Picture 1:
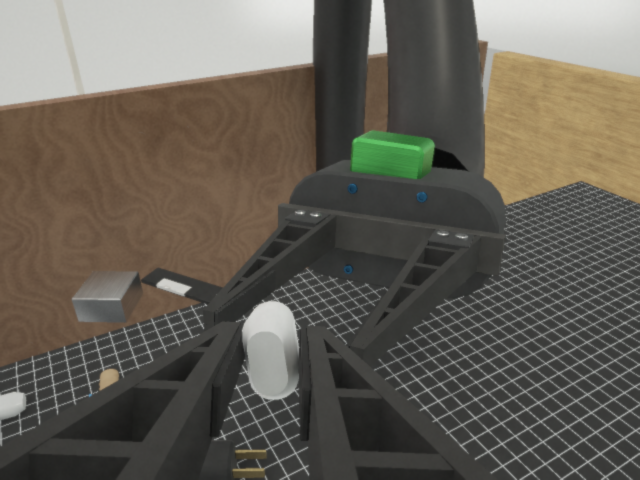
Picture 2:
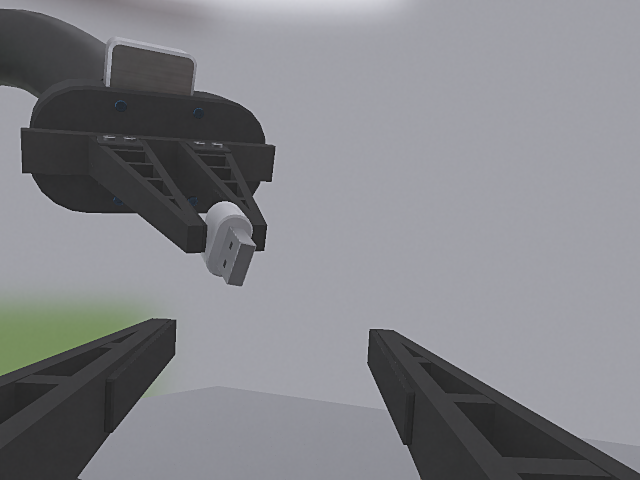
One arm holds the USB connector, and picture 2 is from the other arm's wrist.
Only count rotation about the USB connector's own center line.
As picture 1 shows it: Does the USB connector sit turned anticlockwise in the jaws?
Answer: yes

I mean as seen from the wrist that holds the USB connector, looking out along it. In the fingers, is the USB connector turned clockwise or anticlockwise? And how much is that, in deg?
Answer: 12° anticlockwise

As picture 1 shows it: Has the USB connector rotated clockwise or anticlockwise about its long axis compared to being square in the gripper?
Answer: anticlockwise
